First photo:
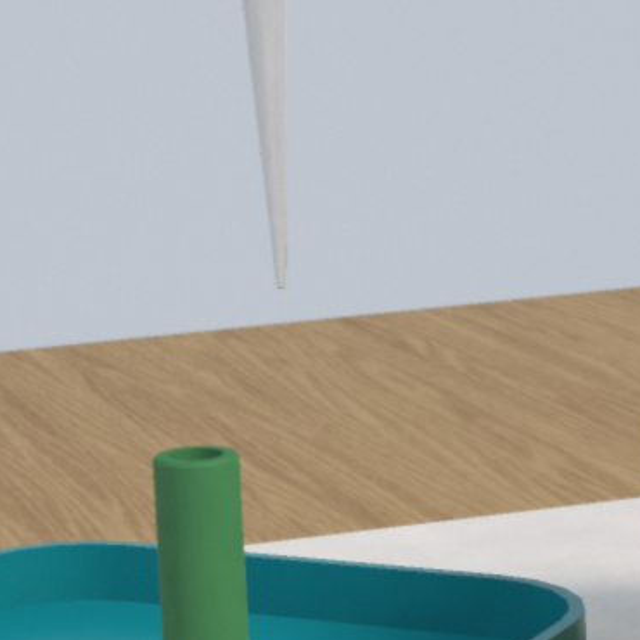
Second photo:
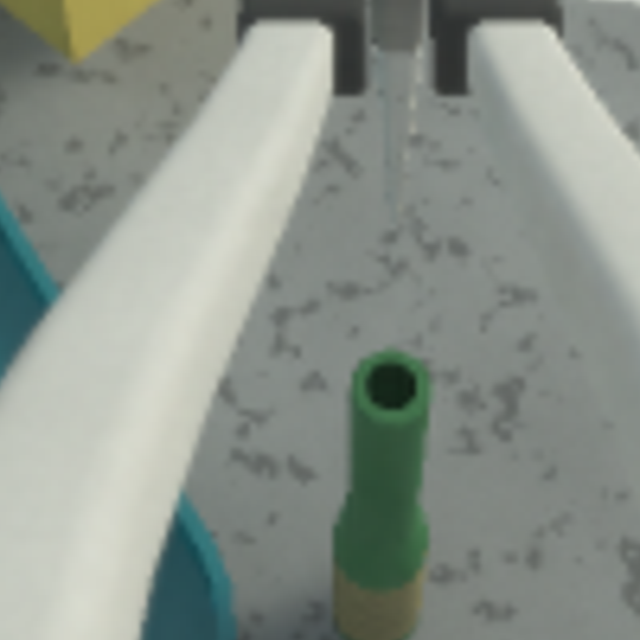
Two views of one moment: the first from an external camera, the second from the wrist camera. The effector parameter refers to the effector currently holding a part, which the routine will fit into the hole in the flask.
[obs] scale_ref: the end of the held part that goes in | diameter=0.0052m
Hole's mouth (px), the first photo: (195, 454)
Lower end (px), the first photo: (281, 287)
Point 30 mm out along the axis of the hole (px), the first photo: (181, 186)
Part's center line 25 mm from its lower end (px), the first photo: (267, 63)
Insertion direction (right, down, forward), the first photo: [0.05, 0.98, 0.20]
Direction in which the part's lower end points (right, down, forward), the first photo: [0.07, 0.98, 0.18]
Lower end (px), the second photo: (395, 223)
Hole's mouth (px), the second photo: (391, 385)
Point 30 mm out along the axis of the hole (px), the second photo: (400, 254)
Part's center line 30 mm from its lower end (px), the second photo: (397, 67)
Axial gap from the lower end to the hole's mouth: 17.4 mm
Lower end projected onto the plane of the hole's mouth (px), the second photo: (390, 297)
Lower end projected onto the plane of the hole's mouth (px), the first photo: (288, 439)
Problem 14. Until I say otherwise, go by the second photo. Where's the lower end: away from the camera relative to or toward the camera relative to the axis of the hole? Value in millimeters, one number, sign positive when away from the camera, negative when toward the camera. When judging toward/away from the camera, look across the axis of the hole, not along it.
11.6
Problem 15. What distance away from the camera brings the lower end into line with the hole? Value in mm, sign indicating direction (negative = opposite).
-11.6
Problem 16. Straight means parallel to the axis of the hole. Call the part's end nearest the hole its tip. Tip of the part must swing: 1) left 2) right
1
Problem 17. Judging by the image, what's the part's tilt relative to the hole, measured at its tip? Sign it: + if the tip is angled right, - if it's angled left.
1.7°
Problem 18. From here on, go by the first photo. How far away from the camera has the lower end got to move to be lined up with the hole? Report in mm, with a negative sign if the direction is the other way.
-5.1
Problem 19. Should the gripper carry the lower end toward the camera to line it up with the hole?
Yes
